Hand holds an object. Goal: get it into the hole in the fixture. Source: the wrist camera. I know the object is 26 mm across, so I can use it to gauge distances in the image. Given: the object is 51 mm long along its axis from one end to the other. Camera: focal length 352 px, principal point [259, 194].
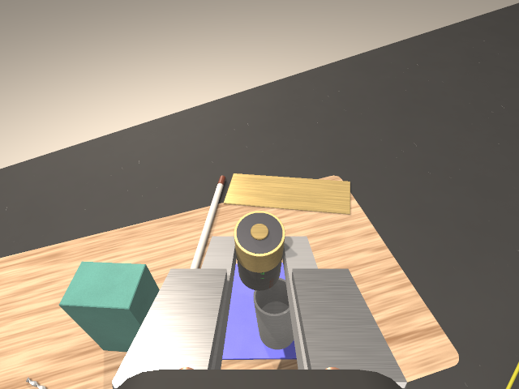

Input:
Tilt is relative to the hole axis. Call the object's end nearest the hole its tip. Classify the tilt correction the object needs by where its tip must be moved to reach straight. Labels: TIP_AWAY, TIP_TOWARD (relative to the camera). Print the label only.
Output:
TIP_TOWARD

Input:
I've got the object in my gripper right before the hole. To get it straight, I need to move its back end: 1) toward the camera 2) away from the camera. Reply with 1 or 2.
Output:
2

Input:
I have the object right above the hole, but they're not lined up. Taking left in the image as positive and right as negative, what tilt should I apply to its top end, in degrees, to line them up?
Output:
3.2°

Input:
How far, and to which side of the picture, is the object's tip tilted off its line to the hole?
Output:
3.2° to the left

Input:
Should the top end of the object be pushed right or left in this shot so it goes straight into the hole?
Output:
Left.

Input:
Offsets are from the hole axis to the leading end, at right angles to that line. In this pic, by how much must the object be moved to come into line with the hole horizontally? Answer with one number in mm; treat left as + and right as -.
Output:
-8.0 mm

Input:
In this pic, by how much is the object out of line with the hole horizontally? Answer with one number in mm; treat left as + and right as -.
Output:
+8.0 mm

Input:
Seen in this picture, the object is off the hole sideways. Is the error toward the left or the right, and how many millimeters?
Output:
Toward the left, 8.0 mm

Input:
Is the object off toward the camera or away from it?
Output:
toward
